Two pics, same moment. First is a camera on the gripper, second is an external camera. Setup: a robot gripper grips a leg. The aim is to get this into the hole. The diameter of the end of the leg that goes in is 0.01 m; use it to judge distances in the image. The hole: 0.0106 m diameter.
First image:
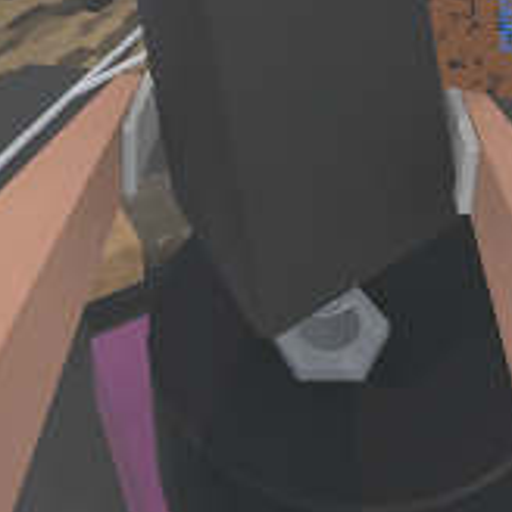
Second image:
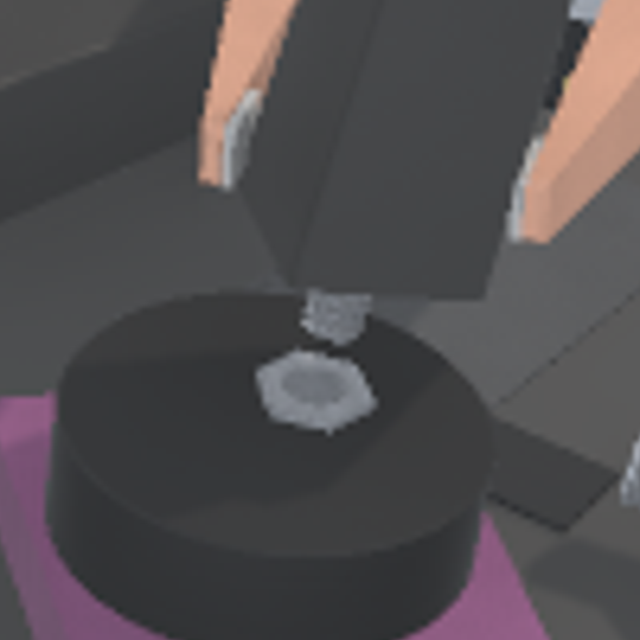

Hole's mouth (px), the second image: (315, 385)
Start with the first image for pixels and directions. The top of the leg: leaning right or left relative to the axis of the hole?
Left
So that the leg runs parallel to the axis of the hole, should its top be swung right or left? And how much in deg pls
7° right
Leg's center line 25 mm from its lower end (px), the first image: (302, 157)
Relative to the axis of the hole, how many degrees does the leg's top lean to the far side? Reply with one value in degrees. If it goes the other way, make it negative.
-5
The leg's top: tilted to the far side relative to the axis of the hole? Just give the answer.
No
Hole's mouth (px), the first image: (328, 323)
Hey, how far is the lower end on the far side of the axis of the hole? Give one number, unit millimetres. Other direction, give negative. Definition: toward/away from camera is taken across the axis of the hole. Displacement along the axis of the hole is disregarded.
-3.9
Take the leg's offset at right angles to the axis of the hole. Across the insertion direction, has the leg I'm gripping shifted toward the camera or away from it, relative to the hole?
It has shifted toward the camera.
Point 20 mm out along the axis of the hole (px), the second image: (331, 284)
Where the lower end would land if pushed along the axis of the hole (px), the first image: (327, 343)
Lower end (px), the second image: (330, 326)
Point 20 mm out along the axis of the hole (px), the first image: (325, 215)
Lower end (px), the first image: (325, 291)
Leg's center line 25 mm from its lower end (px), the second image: (372, 195)
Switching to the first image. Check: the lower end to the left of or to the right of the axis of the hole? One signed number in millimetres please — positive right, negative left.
-0.4
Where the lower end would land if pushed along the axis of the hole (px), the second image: (323, 373)
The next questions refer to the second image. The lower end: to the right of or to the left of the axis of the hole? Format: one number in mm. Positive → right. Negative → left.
1.0
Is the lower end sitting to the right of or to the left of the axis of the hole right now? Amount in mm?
1.0 mm right
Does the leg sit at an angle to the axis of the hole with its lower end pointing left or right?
Left
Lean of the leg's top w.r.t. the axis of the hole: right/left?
Right
